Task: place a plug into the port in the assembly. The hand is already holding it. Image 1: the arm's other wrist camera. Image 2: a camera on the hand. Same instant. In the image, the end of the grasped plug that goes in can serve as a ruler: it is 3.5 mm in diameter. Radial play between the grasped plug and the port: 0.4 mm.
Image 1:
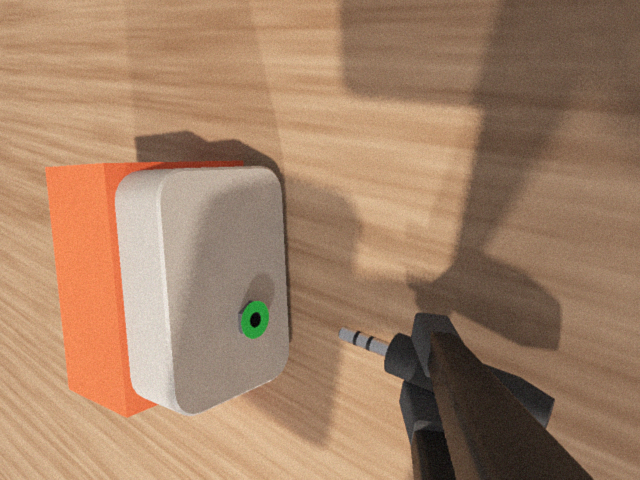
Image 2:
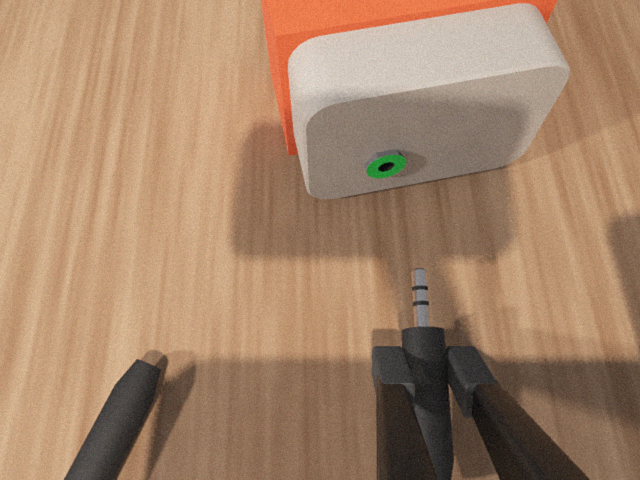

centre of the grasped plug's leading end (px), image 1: (341, 331)
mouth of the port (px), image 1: (255, 319)
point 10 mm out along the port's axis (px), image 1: (282, 325)
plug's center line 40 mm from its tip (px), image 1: (510, 398)
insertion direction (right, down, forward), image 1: [-0.77, -0.05, 0.63]
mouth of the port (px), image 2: (386, 166)
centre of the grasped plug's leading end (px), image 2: (418, 269)
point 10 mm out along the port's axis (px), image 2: (396, 201)
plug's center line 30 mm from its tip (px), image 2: (427, 405)
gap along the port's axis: 27.4 mm
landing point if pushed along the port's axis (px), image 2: (388, 170)
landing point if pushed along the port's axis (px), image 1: (260, 315)

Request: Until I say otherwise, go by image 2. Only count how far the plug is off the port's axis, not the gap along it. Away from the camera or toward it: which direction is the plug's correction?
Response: Toward the camera.

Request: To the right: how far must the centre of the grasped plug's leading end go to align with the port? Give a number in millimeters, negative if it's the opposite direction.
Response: -0.2

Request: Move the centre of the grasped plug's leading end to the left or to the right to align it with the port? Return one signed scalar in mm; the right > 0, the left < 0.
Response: -0.2

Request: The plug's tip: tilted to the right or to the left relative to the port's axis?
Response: right

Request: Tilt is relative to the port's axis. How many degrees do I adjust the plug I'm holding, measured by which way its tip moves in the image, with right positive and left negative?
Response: -13°

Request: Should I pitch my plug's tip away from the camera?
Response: Yes.

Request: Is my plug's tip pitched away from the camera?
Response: No.

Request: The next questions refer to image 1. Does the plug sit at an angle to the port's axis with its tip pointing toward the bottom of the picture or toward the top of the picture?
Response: up

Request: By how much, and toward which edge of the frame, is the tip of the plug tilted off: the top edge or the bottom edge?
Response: 9° toward the top edge

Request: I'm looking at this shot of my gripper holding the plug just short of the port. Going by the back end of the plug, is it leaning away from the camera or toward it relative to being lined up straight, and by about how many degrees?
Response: Away from the camera, 10°
